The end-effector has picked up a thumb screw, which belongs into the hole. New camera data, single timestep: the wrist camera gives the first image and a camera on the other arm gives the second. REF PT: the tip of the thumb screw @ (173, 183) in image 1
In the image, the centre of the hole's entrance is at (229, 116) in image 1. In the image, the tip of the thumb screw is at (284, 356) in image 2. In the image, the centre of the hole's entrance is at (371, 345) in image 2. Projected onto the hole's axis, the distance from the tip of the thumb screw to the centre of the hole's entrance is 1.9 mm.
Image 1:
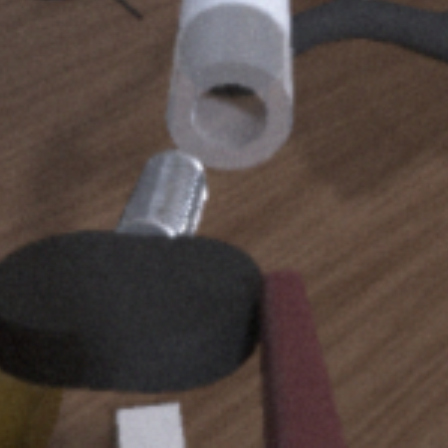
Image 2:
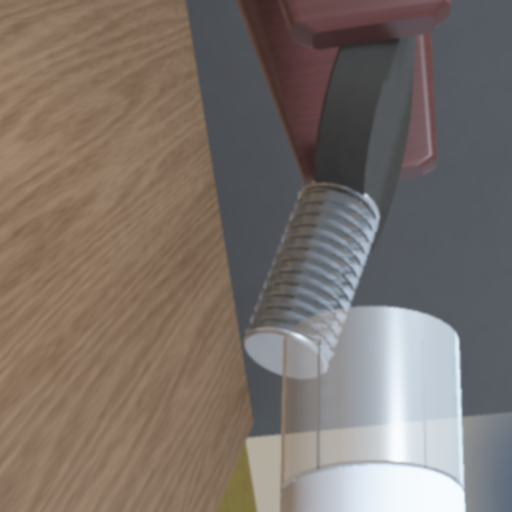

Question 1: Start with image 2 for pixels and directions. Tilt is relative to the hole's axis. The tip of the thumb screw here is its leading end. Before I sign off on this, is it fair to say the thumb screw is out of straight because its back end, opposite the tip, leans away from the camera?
Yes
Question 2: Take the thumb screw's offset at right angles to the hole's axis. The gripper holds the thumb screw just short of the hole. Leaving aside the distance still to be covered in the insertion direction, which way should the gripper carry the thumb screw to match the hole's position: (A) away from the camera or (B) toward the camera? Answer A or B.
B
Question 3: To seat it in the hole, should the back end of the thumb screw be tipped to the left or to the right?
left
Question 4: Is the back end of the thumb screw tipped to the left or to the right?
right
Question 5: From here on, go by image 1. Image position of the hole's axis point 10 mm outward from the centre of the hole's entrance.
(227, 178)
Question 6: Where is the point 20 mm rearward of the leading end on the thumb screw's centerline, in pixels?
(136, 275)
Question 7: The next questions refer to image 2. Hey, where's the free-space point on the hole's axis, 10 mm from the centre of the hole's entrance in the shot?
(370, 238)
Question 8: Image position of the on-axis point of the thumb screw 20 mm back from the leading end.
(350, 178)
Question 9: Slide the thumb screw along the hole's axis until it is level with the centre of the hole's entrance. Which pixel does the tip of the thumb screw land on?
(284, 376)
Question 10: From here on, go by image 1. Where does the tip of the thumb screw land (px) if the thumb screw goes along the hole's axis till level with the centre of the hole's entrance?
(175, 171)
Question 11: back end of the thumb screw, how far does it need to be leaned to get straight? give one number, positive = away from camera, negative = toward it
+16°
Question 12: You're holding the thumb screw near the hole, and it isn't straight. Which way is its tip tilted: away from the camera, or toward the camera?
away
